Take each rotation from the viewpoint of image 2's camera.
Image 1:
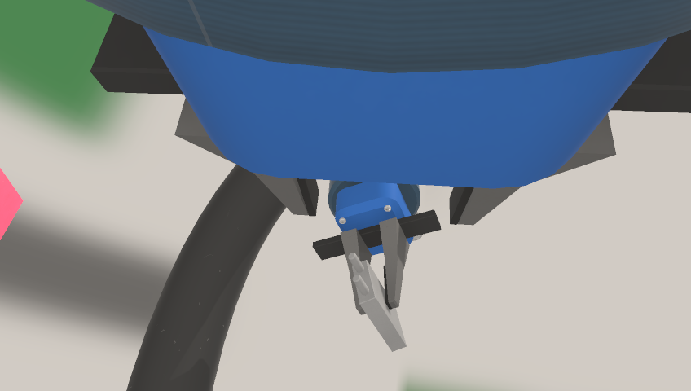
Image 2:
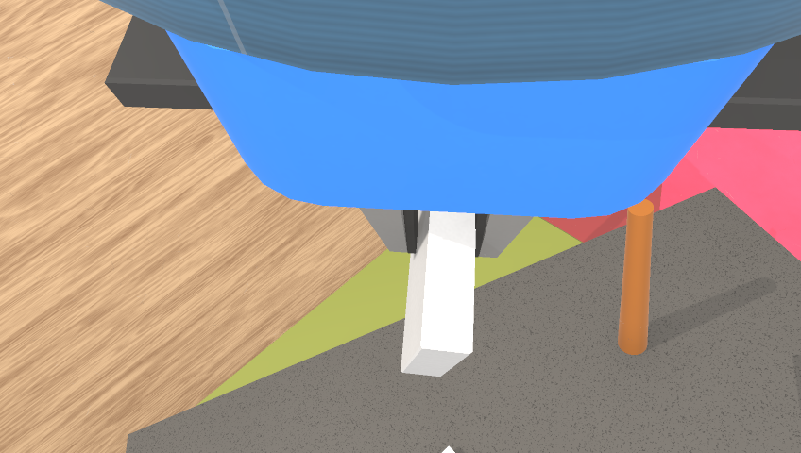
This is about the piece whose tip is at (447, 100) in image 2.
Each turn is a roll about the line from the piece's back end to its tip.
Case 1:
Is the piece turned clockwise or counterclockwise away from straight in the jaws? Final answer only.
Clockwise

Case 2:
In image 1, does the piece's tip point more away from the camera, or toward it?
Toward
